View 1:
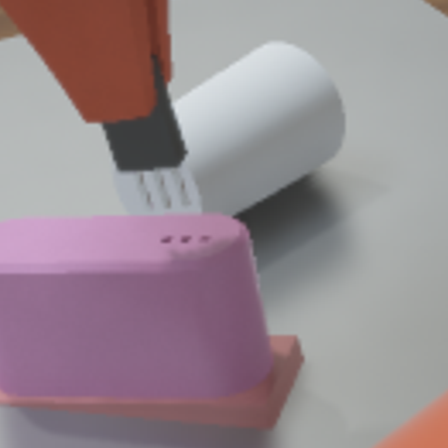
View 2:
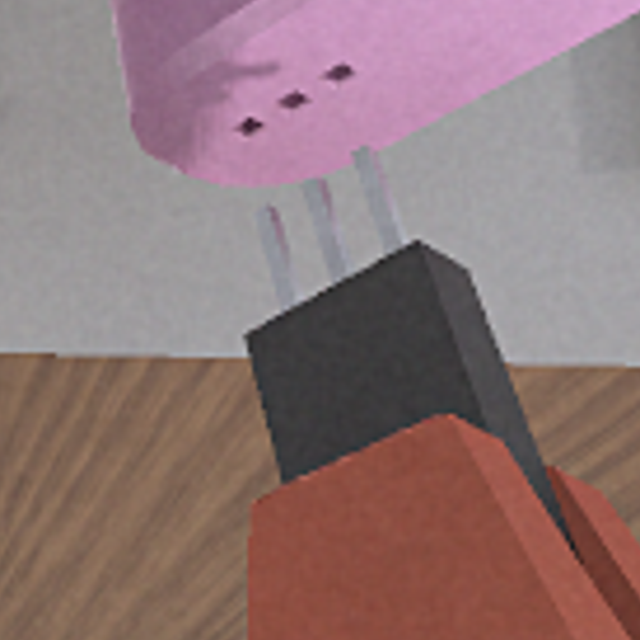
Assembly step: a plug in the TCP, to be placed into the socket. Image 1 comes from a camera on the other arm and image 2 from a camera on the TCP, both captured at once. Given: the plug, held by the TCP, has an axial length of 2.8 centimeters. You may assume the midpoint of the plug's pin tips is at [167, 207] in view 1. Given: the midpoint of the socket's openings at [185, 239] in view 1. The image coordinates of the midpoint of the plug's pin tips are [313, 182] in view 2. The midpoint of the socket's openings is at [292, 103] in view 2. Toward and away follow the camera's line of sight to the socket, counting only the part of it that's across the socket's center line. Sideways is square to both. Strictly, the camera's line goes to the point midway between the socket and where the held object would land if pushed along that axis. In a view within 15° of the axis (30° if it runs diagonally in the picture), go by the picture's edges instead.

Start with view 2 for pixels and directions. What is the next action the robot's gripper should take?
Tilt the plug's back end 3° left and 5° farther from the camera, pivoting on its leading end. Move the plug 0.21 cm farther from the camera. Then push it straight in.
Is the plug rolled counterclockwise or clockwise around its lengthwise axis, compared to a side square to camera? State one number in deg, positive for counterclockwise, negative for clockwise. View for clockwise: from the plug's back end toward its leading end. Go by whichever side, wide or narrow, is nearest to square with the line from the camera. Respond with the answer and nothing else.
27
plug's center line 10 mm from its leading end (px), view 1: [151, 156]
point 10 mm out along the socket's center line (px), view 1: [174, 188]
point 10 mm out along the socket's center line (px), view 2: [325, 236]
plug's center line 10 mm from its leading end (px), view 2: [358, 321]
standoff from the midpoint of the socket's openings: 0.74 cm
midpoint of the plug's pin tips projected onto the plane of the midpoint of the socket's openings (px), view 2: [289, 84]
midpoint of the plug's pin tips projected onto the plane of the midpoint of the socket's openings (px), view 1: [176, 244]
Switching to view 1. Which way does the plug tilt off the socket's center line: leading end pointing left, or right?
right
